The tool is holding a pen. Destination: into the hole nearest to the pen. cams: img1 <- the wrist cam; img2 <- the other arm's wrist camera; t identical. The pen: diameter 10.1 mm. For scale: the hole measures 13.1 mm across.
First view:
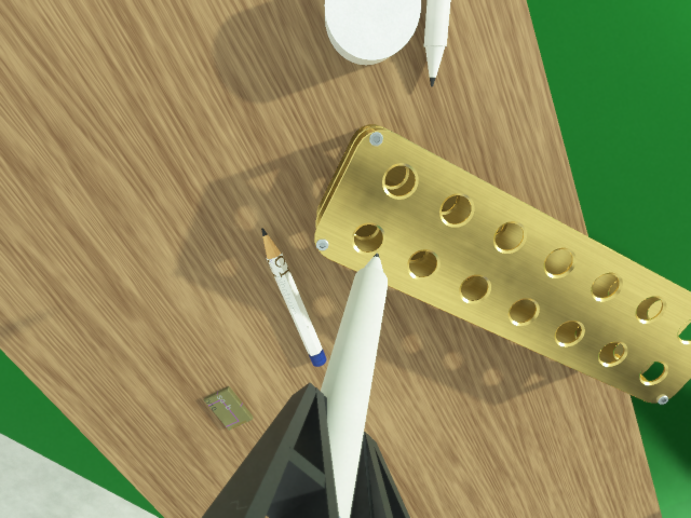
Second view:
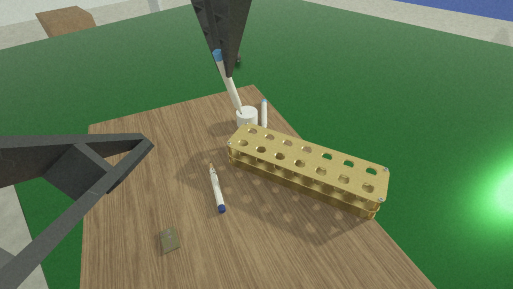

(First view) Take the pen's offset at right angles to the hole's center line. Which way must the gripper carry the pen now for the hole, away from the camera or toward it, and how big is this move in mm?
Away from the camera, 10 mm.
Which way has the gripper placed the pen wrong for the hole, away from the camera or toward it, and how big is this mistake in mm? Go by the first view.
Toward the camera, 10 mm.
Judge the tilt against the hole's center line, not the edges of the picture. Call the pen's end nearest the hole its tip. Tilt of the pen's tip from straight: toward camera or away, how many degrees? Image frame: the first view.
Toward, 4°
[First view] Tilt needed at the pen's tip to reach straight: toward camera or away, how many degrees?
Away, 4°
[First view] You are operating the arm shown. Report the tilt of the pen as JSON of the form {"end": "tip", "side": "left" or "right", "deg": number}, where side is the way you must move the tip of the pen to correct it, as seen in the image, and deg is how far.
{"end": "tip", "side": "left", "deg": 15}
